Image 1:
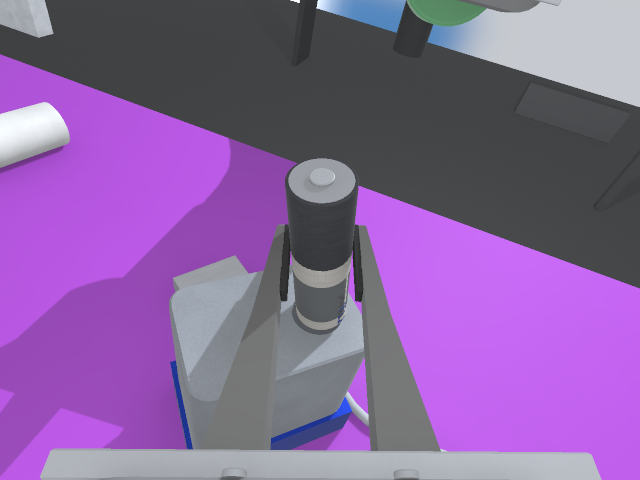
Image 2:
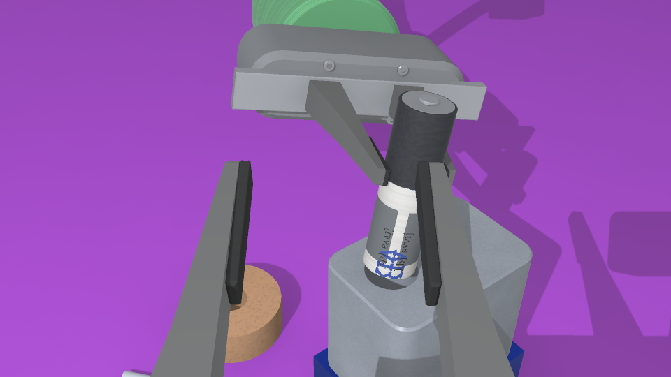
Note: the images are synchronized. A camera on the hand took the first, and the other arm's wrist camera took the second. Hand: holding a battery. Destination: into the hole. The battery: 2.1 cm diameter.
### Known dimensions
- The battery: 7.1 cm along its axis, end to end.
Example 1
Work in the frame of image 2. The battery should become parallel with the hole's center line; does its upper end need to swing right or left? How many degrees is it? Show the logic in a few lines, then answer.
Tip at (389, 263)
50 mm back along its center line: (416, 152)
If it were straight, that would be at (396, 161)
The difference has a component of 18.8 px right
At about 2.81 px/mm, that's 18.8 / 2.81 = 6.7 mm
Its upper end leans asin(6.7 / 50) = 8° that way, so its tip points left
Answer: Left, 8°

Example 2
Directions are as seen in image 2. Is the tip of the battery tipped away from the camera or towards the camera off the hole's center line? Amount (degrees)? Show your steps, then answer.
Tip at (389, 263)
50 mm back along its center line: (416, 152)
If it were straight, that would be at (396, 161)
The difference has a component of 12.8 px away from the camera
At about 1.62 px/mm, that's 12.8 / 1.62 = 7.9 mm
Its upper end leans asin(7.9 / 50) = 9° that way, so its tip points towards the camera
Answer: Towards, 9°

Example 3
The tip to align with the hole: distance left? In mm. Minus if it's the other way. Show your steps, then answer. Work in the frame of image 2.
Tip at (389, 263), hole at (391, 270)
Gap along the axis ≈ 3.7 mm
Pushed straight in, it lands at (388, 270)
Its miss has a component of 2.6 px left
Scale that way ≈ 2.52 px/mm
Offset = 2.6 / 2.52 = 1.0 mm
Answer: -1.0
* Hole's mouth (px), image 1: (317, 312)
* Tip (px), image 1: (321, 307)
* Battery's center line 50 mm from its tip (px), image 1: (321, 227)
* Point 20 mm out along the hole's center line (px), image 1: (326, 282)
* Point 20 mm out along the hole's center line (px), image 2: (394, 232)
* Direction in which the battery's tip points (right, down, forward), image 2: [-0.16, 0.86, 0.49]
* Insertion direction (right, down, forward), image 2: [-0.01, 0.79, 0.62]
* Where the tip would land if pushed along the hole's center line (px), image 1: (319, 312)
